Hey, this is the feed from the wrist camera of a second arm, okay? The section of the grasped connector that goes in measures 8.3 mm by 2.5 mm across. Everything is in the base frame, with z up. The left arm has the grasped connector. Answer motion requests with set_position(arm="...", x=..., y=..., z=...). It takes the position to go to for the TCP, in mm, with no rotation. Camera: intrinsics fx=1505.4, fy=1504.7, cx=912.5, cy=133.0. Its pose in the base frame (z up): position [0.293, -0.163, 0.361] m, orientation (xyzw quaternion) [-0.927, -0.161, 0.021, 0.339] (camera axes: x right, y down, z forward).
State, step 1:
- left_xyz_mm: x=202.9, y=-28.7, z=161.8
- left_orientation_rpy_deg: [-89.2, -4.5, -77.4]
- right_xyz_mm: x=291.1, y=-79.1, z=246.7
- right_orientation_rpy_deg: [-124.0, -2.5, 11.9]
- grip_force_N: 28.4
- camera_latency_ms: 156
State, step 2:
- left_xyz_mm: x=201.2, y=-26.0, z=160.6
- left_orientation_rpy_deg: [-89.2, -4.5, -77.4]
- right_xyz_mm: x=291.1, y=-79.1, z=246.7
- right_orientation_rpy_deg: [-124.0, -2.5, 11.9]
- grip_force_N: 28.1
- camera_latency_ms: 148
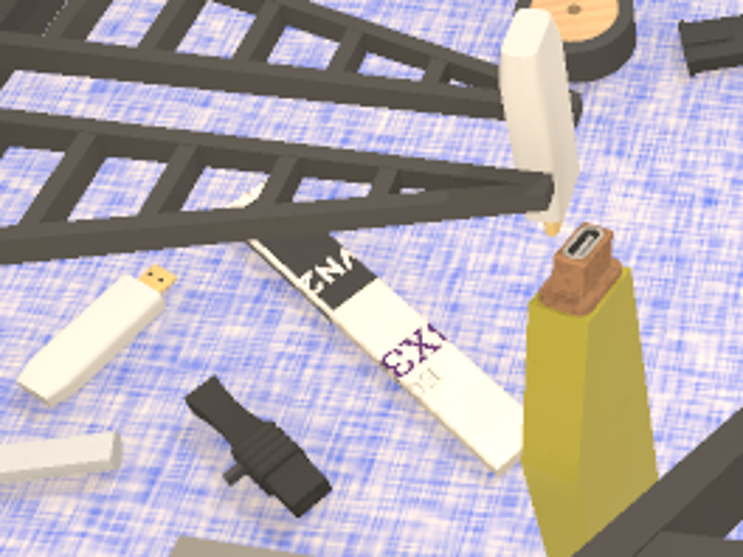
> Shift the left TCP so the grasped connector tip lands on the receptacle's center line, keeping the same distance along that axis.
set_position(arm="left", x=206.4, y=-25.7, z=160.5)
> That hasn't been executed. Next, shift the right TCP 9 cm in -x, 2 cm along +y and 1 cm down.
set_position(arm="right", x=201.1, y=-59.1, z=236.7)
